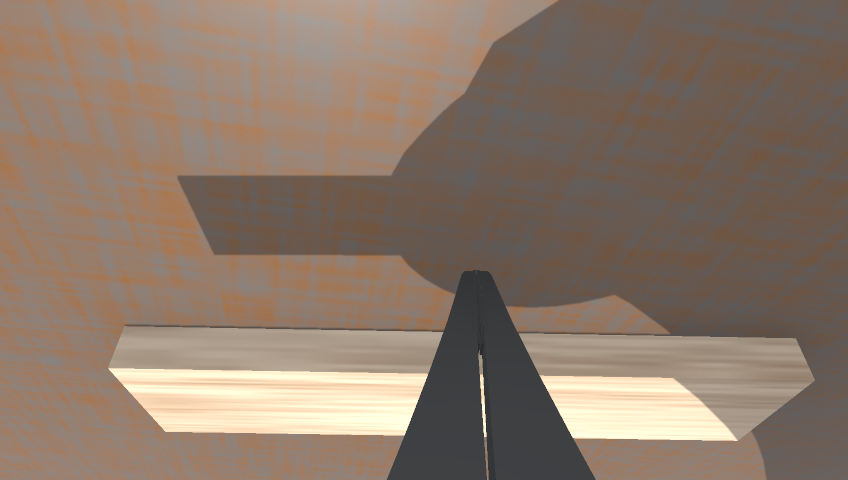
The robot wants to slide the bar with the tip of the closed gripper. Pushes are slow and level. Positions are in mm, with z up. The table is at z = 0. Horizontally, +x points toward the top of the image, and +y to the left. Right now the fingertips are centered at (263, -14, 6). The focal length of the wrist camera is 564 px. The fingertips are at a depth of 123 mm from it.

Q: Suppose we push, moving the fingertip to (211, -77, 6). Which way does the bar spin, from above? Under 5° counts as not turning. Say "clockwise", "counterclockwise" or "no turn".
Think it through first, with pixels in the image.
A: The push goes from (475, 276) to (684, 382).
In the image, it goes mostly right.
The center of mass is at (457, 388).
The push's line passes above the center of mass.
Pushing right, above the center of mass, turns it clockwise.
Answer: clockwise
